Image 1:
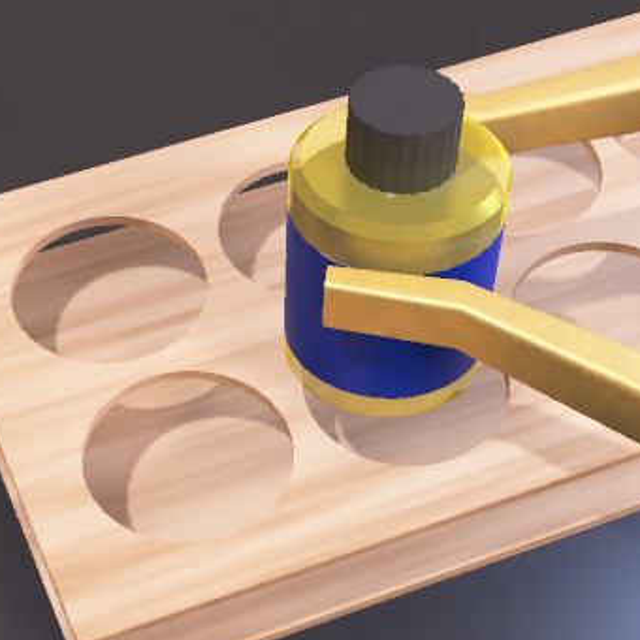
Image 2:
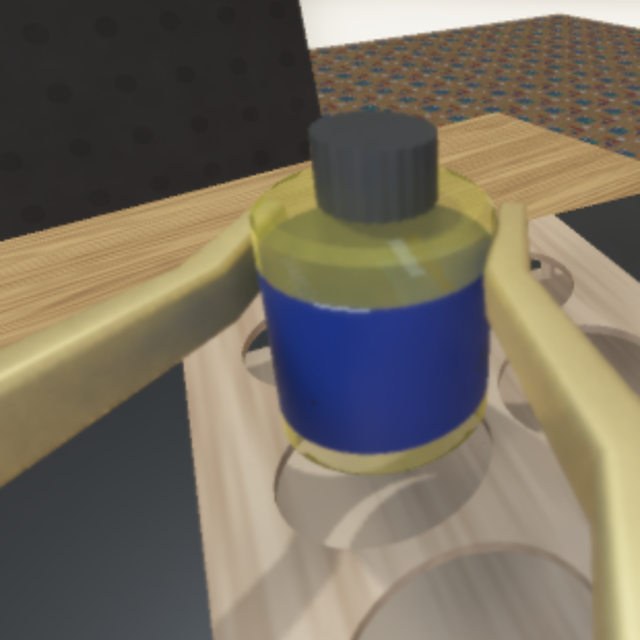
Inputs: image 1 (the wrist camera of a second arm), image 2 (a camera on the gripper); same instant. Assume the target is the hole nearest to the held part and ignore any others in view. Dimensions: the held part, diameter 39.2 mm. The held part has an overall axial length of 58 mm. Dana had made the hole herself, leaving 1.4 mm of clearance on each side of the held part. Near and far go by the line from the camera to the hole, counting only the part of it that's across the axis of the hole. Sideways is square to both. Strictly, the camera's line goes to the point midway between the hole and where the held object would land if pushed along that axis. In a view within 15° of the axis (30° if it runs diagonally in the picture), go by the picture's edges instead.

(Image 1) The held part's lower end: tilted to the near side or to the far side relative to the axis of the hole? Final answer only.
near side
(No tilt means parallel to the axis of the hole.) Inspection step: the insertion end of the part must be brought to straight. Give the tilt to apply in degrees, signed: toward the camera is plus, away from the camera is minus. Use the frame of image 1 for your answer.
-5°
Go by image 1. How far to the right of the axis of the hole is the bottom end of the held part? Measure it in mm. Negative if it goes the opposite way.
-5.4
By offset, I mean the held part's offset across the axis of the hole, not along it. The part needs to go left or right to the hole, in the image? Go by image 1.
Right
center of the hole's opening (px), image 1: [405, 382]
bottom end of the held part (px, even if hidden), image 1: [382, 351]
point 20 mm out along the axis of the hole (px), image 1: [414, 315]
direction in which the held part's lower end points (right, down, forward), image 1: [0.00, 0.60, 0.80]
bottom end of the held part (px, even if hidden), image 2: [389, 405]
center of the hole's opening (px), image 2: [387, 455]
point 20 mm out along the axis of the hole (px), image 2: [373, 379]
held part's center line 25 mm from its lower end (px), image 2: [384, 303]
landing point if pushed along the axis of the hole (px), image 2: [395, 435]
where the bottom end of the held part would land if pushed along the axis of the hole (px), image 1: [379, 378]
